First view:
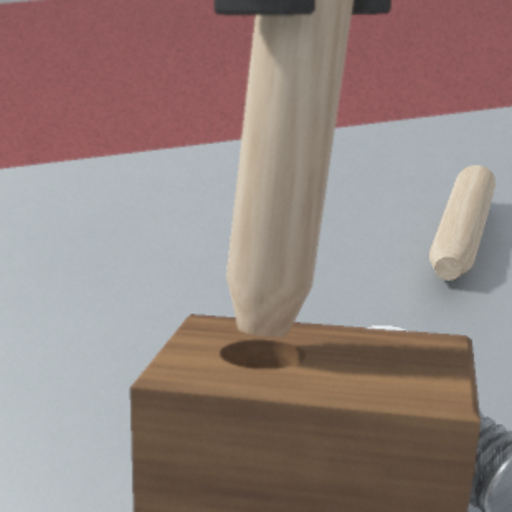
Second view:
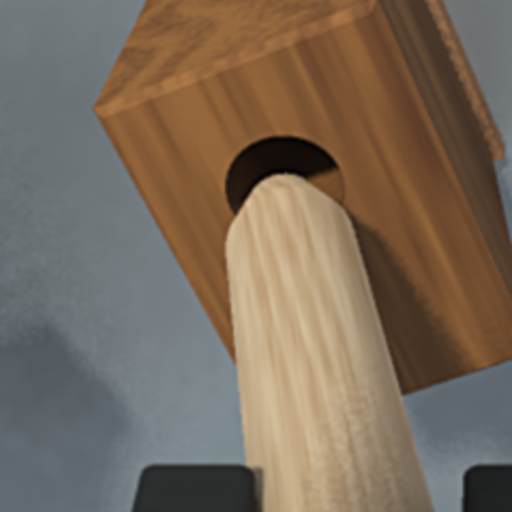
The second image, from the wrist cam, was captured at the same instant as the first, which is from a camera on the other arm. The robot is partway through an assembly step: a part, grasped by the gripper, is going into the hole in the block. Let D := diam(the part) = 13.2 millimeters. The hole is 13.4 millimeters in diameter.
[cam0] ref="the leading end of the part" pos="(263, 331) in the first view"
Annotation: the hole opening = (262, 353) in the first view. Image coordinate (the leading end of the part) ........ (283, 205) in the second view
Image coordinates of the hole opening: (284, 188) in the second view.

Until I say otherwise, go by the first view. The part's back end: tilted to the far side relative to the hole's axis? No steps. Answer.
Yes
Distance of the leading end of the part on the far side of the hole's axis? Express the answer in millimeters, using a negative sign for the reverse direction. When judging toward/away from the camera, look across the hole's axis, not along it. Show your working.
The first view: tip at (263, 331), hole at (262, 353)
The second view: tip at (283, 205), hole at (284, 188)
Let g be the gap along the axis, d the offset away from the first view's camera, and s the offset to the right in the first view
s ≈ 0.0 mm
In the first view it looks 3.5 mm out along the axis: 0.94 g + 0.35 d = 3.5
In the second view it looks 0.0 mm across the axis (right is positive): 0.77 d + 0.64 s = 0.0
Solving: g = 3.7 mm, d = 0.0 mm
Answer: 0.0
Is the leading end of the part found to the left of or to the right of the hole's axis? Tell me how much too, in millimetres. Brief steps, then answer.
Tip at (263, 331), hole at (262, 353)
Gap along the axis ≈ 3.7 mm
Pushed straight in, it lands at (262, 353)
Its miss has a component of 0.1 px left
Scale that way ≈ 6.45 px/mm
Offset = 0.1 / 6.45 = 0.0 mm
Answer: 0.0 mm
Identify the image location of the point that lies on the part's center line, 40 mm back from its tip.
(298, 55)
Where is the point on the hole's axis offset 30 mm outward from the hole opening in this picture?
(269, 156)
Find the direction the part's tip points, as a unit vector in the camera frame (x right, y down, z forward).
[-0.10, 0.95, 0.28]
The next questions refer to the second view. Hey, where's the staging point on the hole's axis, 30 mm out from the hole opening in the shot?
(263, 359)
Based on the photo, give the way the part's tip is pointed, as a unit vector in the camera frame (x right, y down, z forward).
[-0.15, -0.35, 0.92]
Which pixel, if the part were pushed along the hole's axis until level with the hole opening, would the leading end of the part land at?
(285, 188)
